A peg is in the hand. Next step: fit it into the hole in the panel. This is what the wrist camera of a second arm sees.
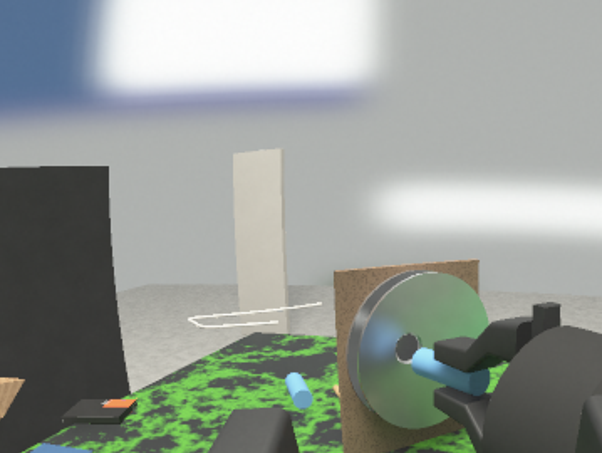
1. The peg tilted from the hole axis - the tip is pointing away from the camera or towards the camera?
Towards
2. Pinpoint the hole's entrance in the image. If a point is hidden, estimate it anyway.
(408, 348)
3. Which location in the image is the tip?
(422, 361)
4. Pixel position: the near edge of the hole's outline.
(398, 343)
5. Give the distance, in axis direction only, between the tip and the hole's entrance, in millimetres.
12.1 mm
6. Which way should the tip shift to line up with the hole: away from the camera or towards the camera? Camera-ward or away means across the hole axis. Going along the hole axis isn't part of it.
Towards
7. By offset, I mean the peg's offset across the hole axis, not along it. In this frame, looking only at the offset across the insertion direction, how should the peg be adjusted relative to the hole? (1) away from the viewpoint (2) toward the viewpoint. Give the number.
2
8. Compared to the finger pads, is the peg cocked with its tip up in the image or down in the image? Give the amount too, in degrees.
Down, 1 deg
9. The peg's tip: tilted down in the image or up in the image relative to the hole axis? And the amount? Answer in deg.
Down, 3 deg
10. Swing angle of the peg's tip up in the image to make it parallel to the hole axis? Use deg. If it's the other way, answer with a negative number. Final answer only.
3
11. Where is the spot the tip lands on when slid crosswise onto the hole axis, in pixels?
(421, 353)
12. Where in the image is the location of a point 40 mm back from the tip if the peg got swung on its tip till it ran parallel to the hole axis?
(471, 382)
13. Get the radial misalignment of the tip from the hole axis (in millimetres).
4.7 mm
